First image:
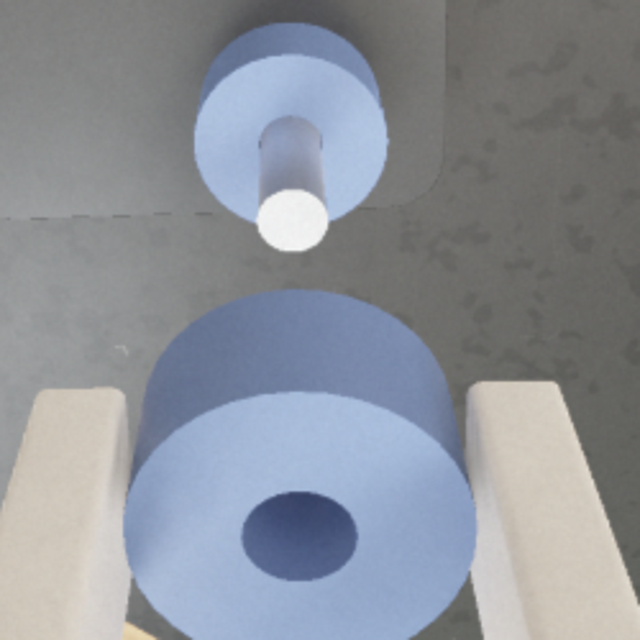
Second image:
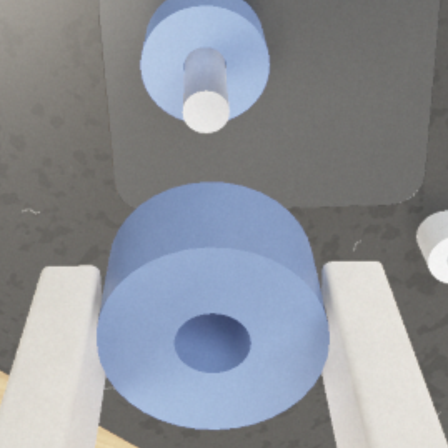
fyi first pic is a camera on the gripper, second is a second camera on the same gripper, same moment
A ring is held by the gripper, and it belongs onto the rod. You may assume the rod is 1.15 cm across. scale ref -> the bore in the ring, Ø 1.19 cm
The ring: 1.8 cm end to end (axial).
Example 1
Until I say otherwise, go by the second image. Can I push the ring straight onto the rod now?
No. Move the ring 4.1 mm to the near side. Then push it straight on.
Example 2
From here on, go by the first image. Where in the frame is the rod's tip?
[292, 221]
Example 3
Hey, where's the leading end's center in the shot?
[296, 419]
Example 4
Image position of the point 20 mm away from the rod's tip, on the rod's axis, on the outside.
[294, 291]
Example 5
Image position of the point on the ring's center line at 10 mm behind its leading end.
[298, 482]
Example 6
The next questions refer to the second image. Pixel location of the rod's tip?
[206, 112]
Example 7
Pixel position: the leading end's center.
[210, 268]
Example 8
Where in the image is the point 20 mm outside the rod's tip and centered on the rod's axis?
[207, 154]
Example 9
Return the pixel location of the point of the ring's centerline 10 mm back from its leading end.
[211, 308]
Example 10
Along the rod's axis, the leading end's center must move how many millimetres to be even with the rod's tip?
52.5 mm
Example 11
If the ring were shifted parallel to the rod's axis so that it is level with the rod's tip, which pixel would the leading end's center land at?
[207, 127]
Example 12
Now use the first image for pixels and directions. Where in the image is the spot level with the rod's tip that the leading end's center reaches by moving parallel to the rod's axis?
[291, 198]
